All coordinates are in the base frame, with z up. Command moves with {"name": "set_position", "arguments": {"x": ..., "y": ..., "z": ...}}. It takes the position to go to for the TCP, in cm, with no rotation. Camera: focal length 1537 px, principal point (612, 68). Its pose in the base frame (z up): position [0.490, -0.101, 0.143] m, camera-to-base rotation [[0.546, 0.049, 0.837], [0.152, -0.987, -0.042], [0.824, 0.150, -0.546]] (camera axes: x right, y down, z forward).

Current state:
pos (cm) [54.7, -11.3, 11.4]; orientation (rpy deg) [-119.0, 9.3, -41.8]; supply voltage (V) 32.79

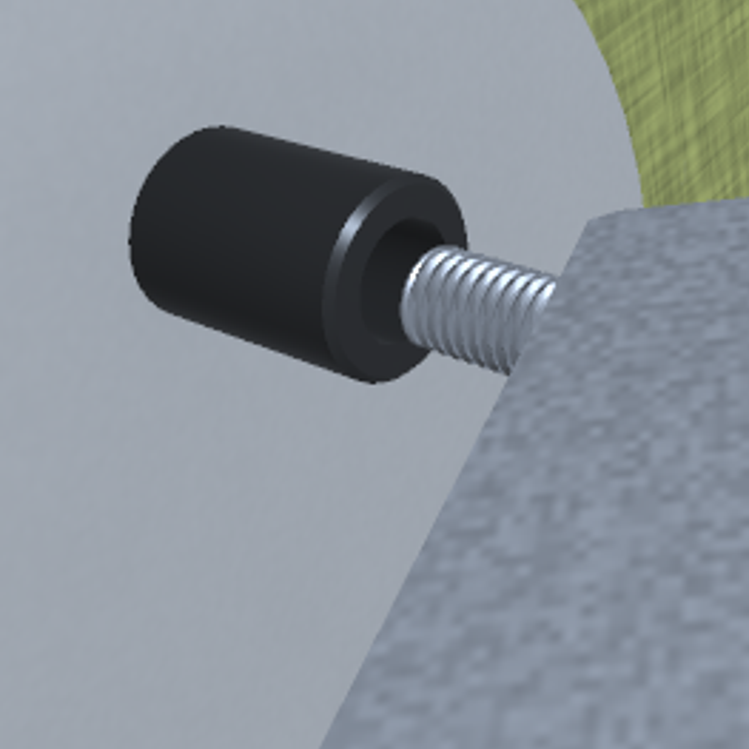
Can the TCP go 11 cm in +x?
{"name": "set_position", "arguments": {"x": 65.7, "y": -11.3, "z": 11.4}}
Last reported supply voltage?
32.79 V
